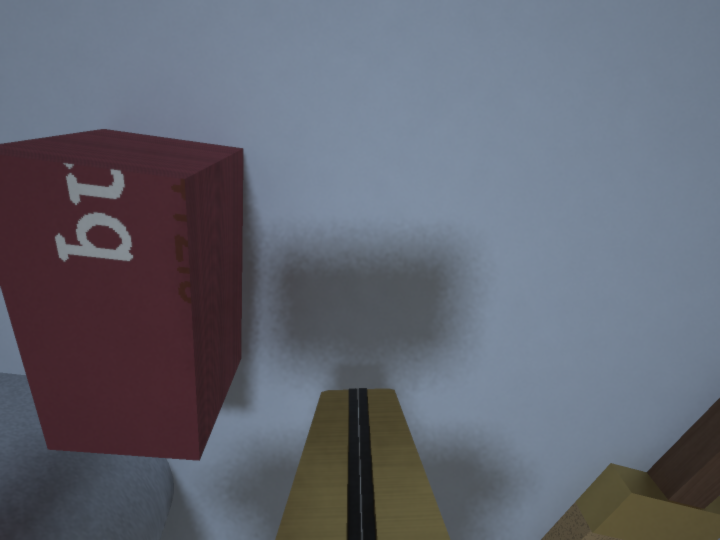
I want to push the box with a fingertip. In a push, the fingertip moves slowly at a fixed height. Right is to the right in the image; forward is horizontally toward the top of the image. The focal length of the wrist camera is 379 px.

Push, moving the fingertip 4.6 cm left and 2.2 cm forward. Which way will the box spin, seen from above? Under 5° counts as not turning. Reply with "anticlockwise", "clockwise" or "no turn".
no turn

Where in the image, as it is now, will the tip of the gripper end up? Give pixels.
(156, 326)

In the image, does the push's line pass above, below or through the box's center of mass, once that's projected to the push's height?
Through it

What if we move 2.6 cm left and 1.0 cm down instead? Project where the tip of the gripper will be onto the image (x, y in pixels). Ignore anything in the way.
(264, 373)

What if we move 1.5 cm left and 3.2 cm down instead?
(310, 329)

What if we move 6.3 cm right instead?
(601, 394)
